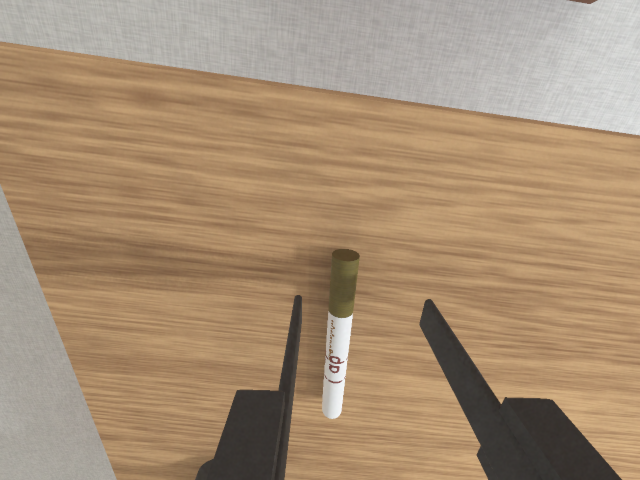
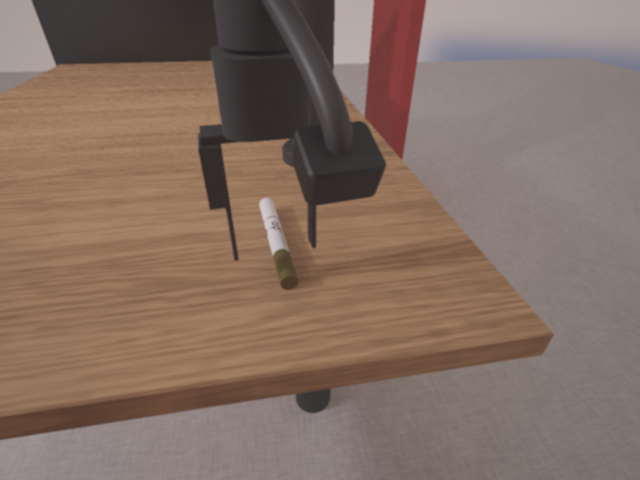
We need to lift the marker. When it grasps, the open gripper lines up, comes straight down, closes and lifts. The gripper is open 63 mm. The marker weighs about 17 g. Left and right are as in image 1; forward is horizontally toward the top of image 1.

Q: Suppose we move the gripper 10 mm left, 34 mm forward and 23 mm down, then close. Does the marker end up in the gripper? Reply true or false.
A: false

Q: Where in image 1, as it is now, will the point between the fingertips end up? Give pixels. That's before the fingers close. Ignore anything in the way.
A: (342, 234)
